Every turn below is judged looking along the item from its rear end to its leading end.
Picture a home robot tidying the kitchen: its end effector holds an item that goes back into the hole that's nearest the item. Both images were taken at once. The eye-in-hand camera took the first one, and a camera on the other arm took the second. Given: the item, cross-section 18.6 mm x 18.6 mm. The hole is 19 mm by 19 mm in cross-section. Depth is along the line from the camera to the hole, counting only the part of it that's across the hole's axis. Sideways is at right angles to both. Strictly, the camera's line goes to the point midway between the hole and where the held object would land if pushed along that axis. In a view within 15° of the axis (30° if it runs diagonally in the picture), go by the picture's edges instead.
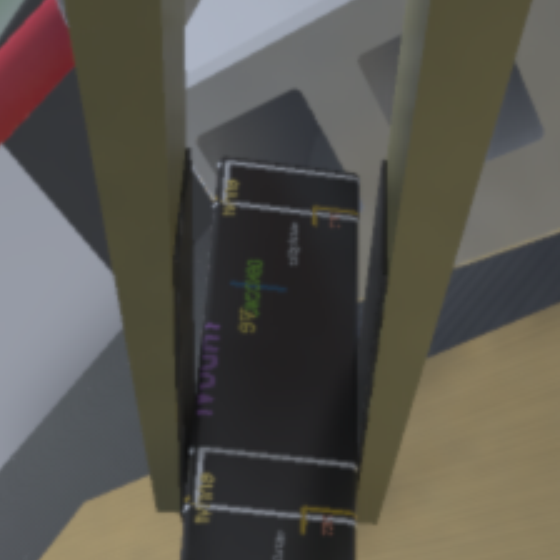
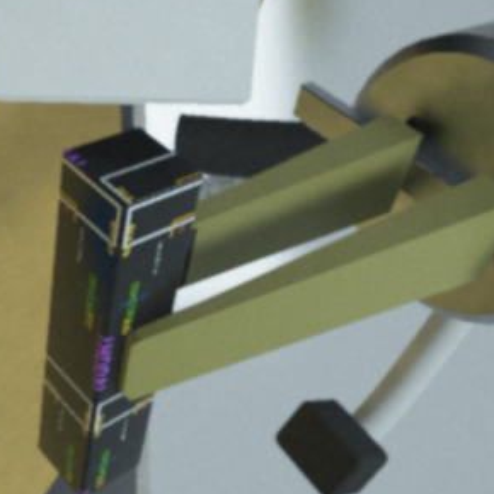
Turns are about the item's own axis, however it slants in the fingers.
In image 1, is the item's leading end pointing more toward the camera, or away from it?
Away
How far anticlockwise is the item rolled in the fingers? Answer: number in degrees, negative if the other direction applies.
-3.7
